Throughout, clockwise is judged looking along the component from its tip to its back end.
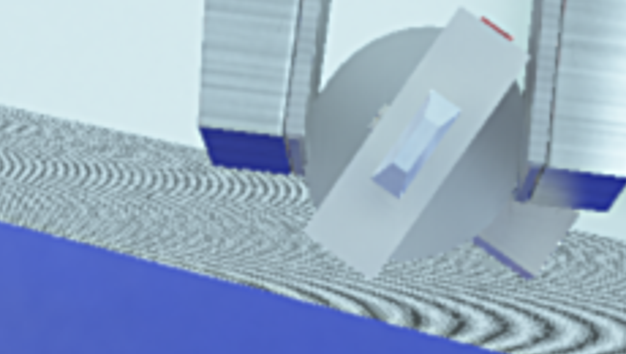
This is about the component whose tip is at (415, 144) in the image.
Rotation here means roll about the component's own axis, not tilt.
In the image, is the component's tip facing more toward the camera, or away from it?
Toward
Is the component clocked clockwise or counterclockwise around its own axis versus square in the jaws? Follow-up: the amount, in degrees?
Clockwise, 28 degrees
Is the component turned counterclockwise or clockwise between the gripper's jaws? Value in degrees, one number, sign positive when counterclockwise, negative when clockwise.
-28
